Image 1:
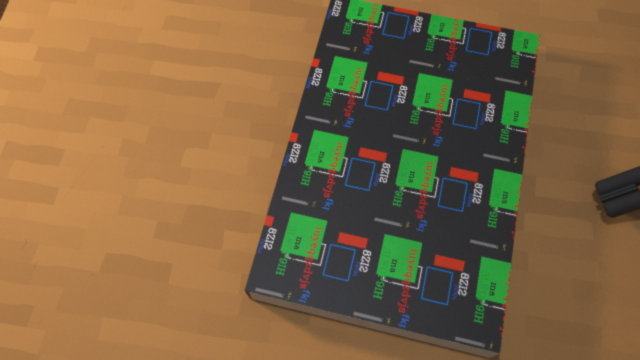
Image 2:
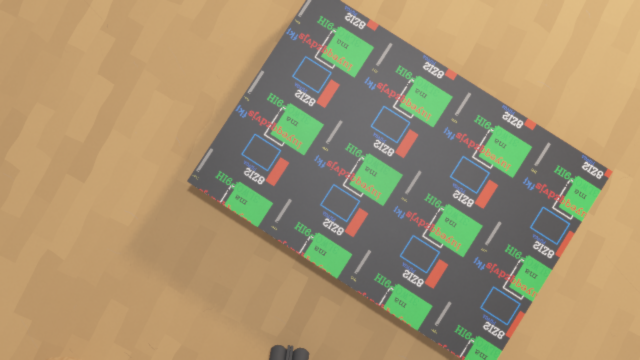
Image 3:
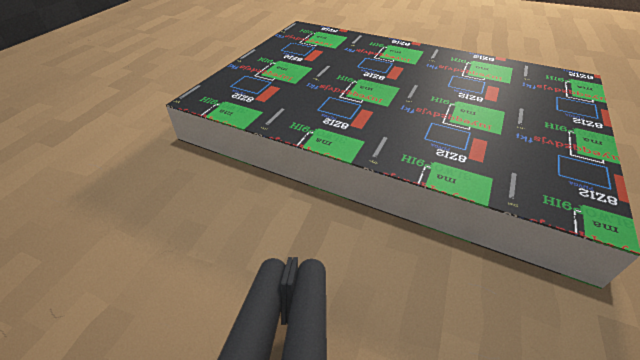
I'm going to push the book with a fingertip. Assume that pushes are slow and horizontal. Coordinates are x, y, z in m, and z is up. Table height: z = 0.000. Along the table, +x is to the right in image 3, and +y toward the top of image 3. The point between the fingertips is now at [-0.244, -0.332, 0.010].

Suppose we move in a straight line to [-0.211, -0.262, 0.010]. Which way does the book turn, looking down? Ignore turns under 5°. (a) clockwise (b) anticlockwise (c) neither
c

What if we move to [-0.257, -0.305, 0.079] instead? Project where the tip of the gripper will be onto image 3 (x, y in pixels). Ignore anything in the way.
[234, 38]

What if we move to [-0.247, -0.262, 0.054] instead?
[291, 62]

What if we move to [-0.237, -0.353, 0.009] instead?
[315, 338]

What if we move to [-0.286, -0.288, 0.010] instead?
[203, 184]

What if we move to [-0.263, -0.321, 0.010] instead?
[243, 247]

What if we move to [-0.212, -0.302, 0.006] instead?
[377, 215]
